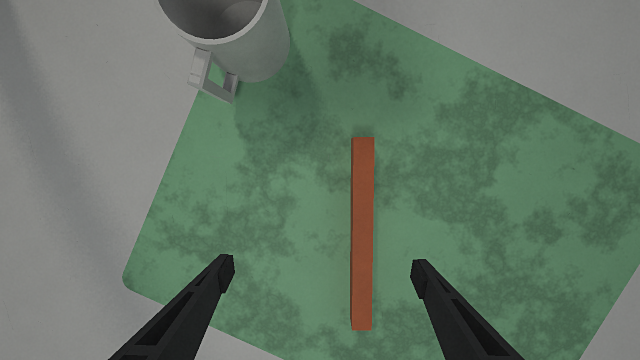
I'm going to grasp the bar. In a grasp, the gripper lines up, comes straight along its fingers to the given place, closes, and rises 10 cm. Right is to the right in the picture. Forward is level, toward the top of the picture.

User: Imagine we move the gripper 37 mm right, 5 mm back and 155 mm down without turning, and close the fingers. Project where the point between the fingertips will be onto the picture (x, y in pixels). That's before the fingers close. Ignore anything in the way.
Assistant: [358, 208]

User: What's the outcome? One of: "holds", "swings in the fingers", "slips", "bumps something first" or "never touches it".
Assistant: holds
